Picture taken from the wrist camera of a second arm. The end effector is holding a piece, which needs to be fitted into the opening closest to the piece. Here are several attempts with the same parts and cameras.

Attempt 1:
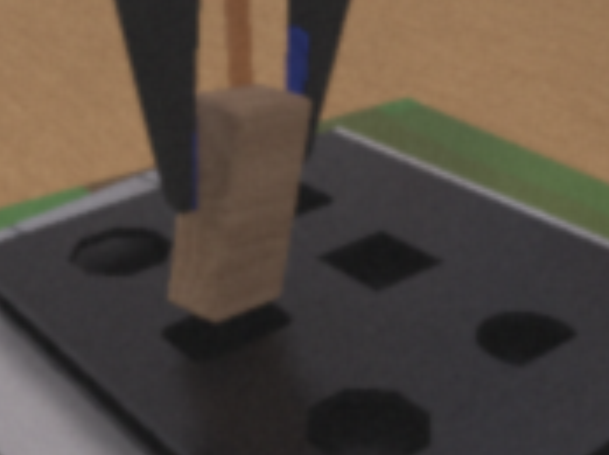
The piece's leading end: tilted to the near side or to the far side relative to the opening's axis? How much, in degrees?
6.6 deg to the near side
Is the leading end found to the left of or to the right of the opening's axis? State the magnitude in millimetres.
0.0 mm
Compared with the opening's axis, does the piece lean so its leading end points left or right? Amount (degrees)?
10.5 deg left
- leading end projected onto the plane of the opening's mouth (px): (226, 320)
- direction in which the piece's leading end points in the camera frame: [-0.14, 0.90, 0.41]
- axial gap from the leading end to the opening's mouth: 4.8 mm

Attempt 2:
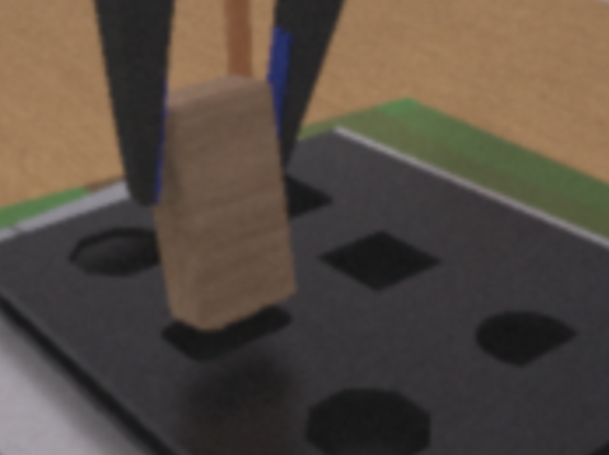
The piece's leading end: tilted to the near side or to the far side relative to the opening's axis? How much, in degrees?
7.9 deg to the near side
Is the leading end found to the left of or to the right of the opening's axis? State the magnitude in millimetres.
1.6 mm right
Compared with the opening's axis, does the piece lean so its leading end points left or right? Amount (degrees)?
4.7 deg right
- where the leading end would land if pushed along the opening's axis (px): (236, 344)
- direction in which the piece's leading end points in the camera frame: [0.12, 0.91, 0.40]
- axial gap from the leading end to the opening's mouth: 8.6 mm

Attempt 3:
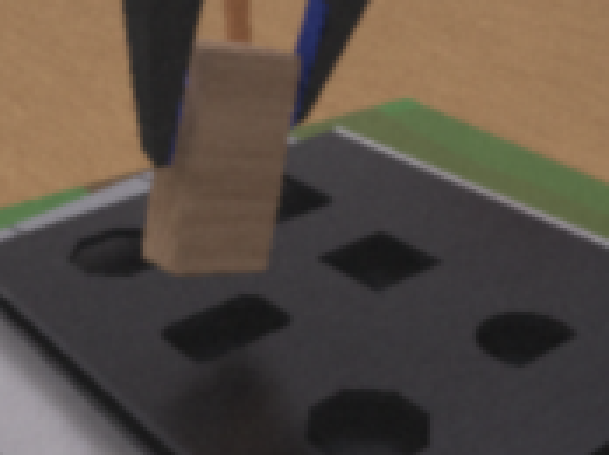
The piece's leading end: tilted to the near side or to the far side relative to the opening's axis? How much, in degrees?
13.4 deg to the near side
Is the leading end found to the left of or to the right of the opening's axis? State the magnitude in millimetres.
3.3 mm left
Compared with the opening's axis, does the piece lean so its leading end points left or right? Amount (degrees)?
12.0 deg left
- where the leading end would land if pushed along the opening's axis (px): (210, 332)
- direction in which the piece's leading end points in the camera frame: [-0.16, 0.94, 0.29]
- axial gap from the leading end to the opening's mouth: 14.8 mm
